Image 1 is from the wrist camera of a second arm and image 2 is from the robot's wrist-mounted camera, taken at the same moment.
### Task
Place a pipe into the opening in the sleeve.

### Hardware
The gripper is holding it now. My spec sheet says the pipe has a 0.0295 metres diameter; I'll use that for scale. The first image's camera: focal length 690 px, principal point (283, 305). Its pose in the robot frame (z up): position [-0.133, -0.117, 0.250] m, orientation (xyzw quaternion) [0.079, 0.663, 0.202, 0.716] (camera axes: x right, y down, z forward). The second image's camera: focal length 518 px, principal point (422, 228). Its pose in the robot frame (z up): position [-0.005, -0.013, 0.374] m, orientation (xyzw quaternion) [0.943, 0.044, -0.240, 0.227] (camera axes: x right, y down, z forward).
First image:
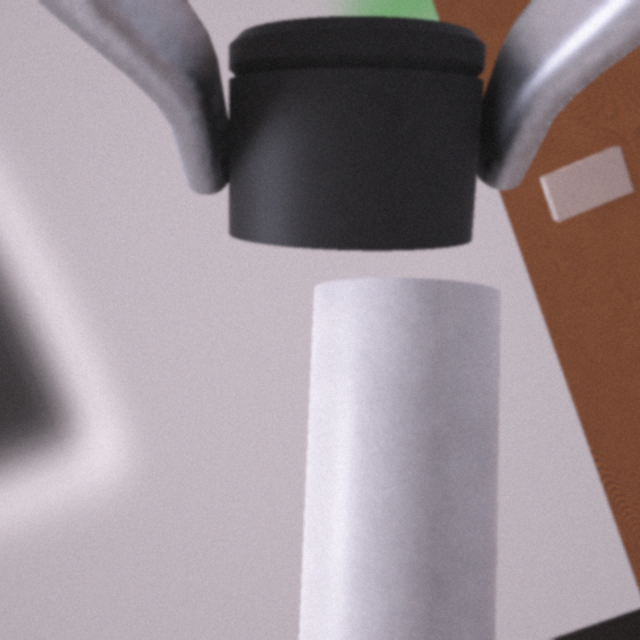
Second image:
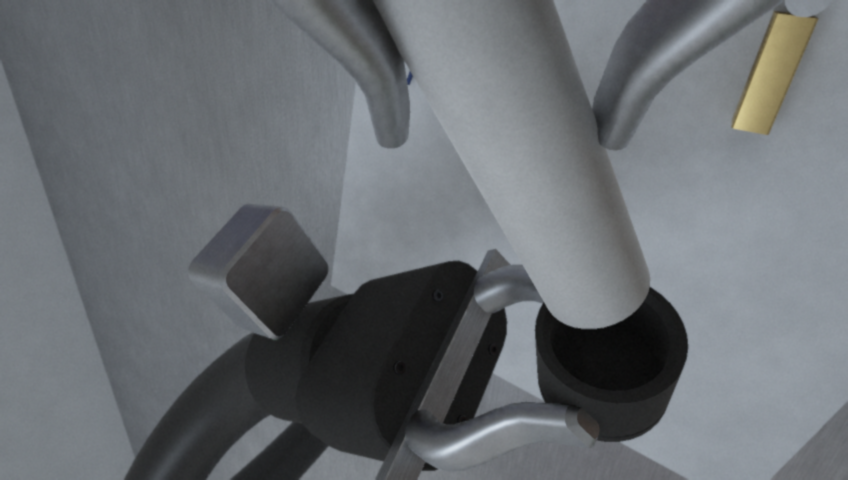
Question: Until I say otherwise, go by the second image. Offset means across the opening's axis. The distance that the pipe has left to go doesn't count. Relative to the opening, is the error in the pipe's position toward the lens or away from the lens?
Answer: Away from the lens
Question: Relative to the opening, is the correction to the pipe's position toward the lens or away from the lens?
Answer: Toward the lens
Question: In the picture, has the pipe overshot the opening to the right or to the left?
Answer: It has overshot to the left.
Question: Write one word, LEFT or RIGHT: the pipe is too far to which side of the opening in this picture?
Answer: LEFT
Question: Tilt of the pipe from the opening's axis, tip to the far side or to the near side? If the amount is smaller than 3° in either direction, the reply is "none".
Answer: none
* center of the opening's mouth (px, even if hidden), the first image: (348, 234)
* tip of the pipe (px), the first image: (405, 291)
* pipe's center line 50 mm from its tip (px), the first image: (396, 612)
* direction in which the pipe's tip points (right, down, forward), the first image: [0.05, -0.99, 0.11]
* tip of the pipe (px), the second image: (594, 284)
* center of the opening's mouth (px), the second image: (608, 332)
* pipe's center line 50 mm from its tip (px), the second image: (533, 152)
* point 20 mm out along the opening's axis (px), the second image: (614, 293)
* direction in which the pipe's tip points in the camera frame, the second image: [0.47, 0.66, 0.58]
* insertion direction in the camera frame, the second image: [0.19, 0.64, 0.74]
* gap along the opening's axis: 8.4 mm
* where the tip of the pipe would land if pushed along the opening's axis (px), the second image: (592, 300)
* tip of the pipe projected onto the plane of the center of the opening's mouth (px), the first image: (408, 240)
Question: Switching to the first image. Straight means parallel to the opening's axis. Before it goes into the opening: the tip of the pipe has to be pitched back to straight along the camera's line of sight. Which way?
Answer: Toward the lens
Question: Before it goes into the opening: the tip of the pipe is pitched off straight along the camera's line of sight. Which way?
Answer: Away from the lens
